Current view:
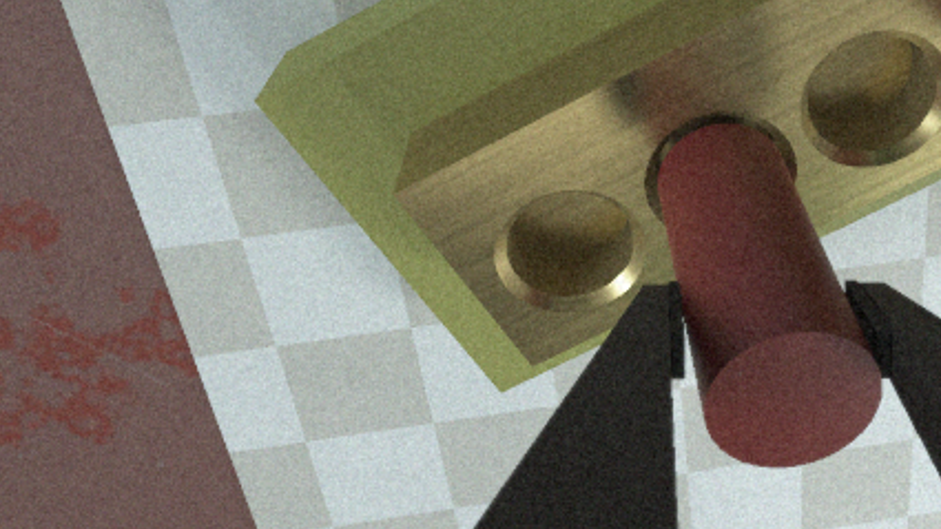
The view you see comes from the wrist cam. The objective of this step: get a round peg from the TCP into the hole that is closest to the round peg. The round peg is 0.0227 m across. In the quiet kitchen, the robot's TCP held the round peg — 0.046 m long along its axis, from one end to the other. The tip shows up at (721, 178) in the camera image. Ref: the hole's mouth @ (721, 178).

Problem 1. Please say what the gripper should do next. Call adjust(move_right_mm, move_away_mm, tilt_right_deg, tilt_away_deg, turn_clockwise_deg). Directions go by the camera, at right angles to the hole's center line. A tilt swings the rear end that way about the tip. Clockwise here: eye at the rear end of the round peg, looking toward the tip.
adjust(0.0, 0.0, 0, 0, 0)

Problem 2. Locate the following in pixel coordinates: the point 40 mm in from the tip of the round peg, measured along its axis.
(780, 361)

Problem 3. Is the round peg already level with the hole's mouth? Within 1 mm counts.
yes

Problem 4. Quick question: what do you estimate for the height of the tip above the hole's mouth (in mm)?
0.2 mm

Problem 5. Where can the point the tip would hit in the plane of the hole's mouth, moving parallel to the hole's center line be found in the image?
(721, 178)

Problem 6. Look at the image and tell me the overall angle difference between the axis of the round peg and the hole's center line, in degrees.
0.0°
